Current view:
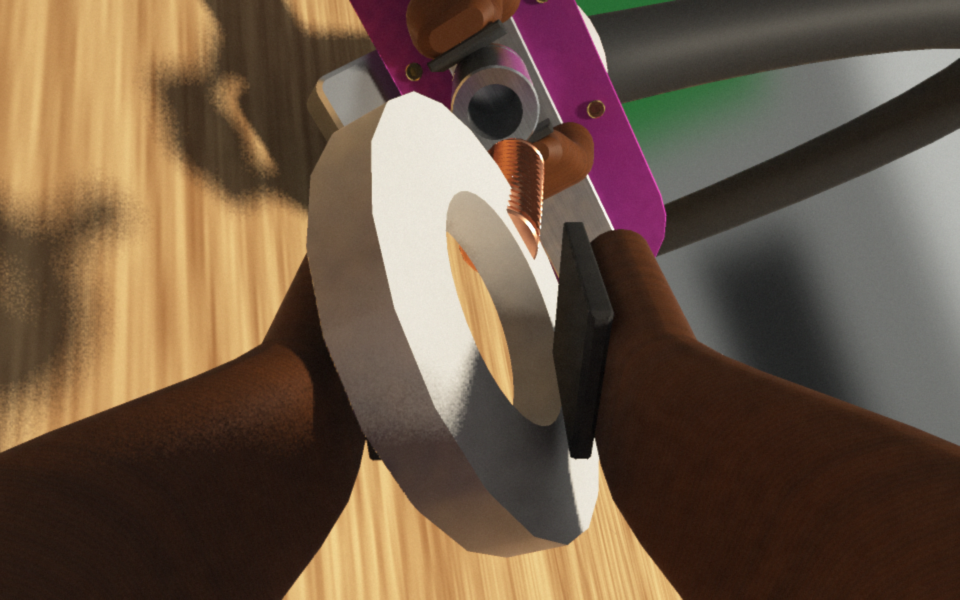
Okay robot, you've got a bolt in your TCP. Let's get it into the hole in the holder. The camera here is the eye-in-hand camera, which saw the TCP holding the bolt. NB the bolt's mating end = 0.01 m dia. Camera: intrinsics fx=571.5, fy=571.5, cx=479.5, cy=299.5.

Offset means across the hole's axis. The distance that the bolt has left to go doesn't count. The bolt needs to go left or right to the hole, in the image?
Left

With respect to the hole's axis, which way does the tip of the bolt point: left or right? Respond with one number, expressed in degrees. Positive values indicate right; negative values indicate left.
8

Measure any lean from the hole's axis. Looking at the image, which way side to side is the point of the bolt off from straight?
Right

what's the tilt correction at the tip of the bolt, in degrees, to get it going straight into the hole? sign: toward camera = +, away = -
+2°

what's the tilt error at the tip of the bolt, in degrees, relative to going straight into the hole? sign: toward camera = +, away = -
-2°
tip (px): (513, 167)
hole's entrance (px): (495, 112)
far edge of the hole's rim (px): (500, 139)
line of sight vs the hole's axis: 16°
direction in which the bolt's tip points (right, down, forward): [0.12, -0.56, 0.82]
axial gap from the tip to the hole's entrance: 30 mm
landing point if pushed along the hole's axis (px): (502, 112)
